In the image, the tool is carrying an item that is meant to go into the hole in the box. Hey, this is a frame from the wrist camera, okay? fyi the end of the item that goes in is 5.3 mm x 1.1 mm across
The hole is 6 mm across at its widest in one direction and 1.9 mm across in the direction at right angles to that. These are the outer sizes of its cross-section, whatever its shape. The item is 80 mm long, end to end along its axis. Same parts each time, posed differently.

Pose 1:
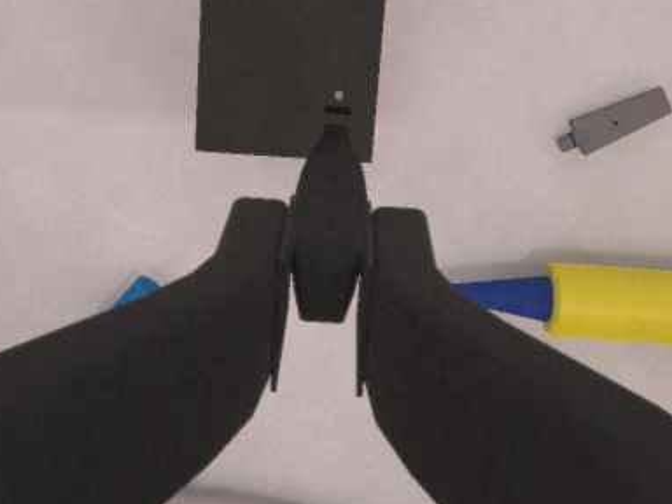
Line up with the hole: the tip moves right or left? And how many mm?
0 mm
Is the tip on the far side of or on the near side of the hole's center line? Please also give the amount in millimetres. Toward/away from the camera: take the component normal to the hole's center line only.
0 mm
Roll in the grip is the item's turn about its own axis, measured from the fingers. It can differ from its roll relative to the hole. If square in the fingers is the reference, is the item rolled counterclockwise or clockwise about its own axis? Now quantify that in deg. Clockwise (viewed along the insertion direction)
0°
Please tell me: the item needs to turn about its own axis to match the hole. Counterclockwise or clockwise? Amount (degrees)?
0°

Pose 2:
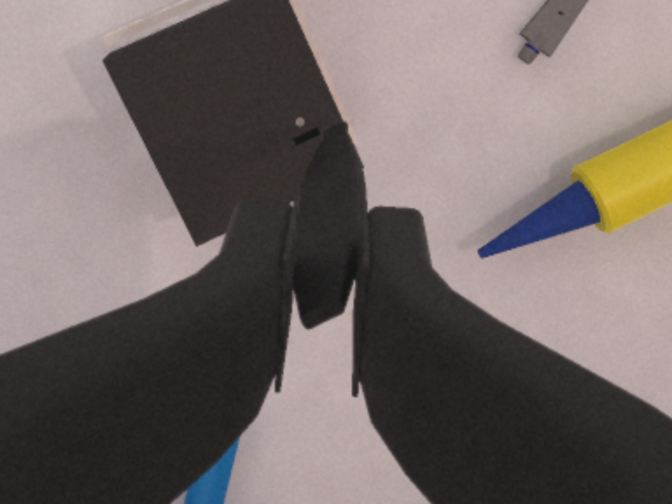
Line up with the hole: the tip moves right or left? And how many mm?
6 mm left
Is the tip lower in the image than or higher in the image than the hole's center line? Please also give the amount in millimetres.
4 mm higher
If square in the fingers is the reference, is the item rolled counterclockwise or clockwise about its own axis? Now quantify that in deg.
32° counterclockwise
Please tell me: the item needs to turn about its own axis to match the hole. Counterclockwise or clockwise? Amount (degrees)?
4° clockwise

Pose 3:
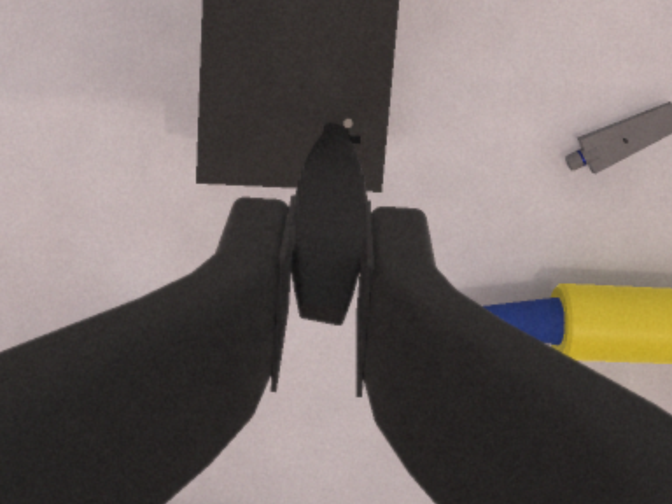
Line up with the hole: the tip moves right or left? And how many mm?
2 mm right
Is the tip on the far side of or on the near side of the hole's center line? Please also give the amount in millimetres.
4 mm to the near side
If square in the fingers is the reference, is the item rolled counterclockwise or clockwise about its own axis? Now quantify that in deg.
9° clockwise
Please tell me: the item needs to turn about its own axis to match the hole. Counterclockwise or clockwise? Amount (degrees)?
9° counterclockwise

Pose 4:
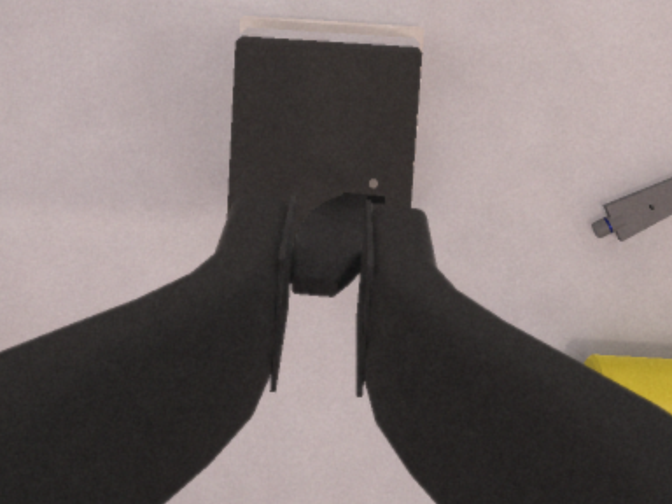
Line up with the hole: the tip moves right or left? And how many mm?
4 mm right
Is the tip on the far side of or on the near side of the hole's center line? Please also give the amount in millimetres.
3 mm to the near side
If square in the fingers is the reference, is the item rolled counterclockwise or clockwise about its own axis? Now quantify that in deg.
0°
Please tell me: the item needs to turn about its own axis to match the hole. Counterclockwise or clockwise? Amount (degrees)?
1° counterclockwise

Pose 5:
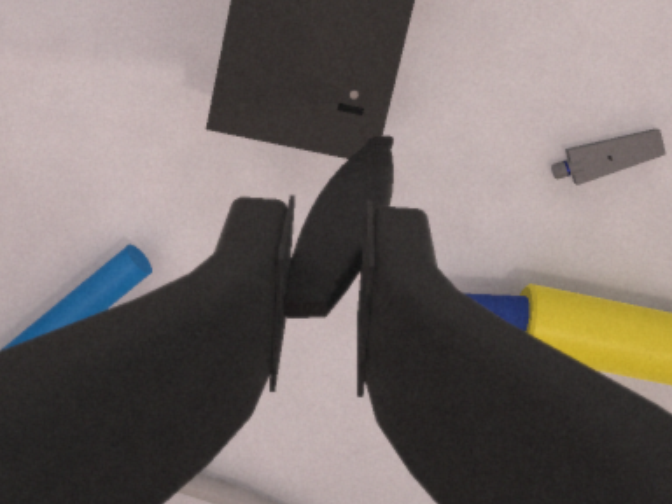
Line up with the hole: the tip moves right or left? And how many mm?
7 mm left
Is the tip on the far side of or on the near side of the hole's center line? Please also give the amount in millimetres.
2 mm to the far side
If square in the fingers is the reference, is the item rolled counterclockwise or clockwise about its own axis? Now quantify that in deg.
10° counterclockwise
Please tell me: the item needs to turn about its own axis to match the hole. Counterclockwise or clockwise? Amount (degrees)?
18° clockwise

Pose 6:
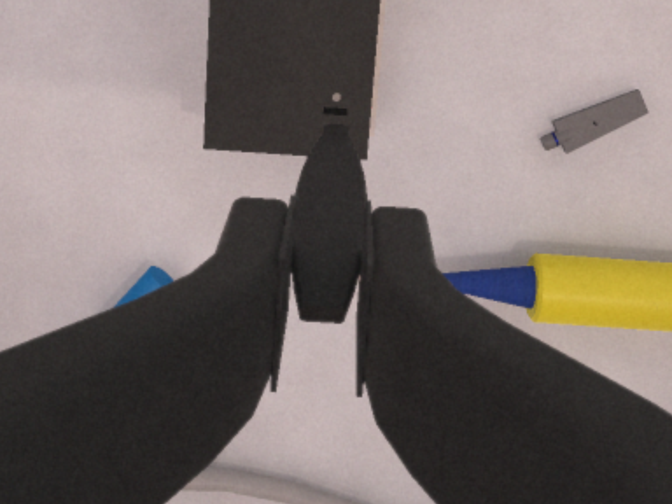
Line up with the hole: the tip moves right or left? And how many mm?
1 mm left
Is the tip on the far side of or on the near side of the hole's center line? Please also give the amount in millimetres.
5 mm to the near side
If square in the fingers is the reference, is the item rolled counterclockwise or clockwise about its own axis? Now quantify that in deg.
0°
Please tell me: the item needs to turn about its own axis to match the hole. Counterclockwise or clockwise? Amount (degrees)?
0°

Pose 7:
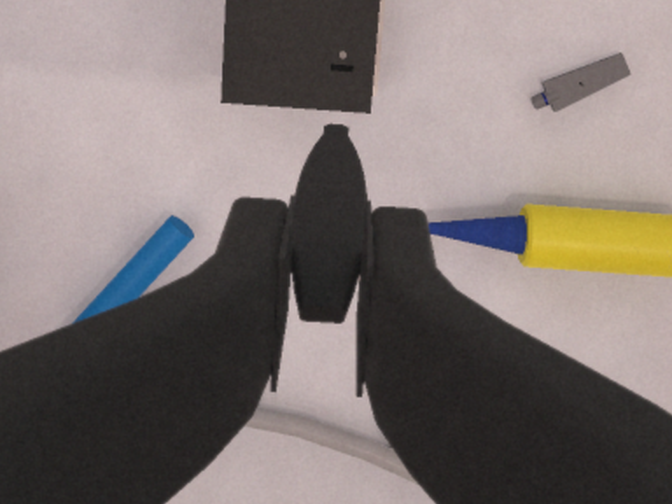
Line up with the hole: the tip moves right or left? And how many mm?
0 mm
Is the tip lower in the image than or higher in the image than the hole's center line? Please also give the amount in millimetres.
1 mm lower
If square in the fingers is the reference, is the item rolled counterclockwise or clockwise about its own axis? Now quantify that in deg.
0°
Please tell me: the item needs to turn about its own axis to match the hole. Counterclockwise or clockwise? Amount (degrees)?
0°

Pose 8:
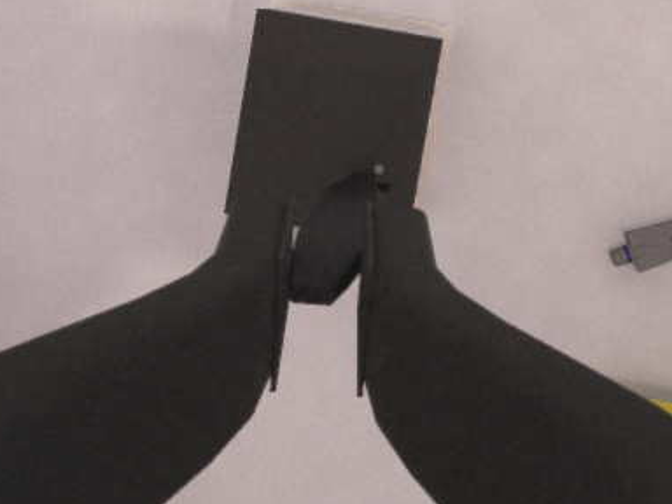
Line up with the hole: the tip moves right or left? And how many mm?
3 mm right
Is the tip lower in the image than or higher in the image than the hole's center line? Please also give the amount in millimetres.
3 mm higher
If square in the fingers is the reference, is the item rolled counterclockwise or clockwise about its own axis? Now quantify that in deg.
1° counterclockwise
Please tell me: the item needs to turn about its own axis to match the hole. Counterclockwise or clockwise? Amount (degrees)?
6° clockwise
